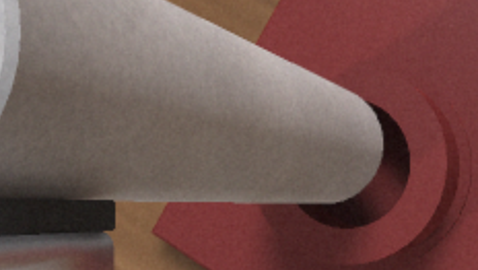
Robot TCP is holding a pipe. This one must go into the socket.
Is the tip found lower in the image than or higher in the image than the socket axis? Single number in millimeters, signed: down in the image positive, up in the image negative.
-2.8

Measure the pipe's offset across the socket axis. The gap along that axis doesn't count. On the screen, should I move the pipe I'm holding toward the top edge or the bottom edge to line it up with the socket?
bottom

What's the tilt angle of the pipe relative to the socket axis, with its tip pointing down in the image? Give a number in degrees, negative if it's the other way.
0

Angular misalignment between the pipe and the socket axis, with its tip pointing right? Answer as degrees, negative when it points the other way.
0

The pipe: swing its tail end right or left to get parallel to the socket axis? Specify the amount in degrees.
0°
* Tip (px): (326, 145)
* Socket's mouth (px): (346, 163)
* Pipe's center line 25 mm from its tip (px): (277, 133)
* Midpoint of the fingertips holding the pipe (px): (78, 79)
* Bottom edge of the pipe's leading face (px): (326, 203)
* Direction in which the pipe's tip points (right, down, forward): [0.24, 0.00, 0.97]
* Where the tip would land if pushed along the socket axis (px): (333, 146)
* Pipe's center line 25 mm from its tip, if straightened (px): (277, 133)
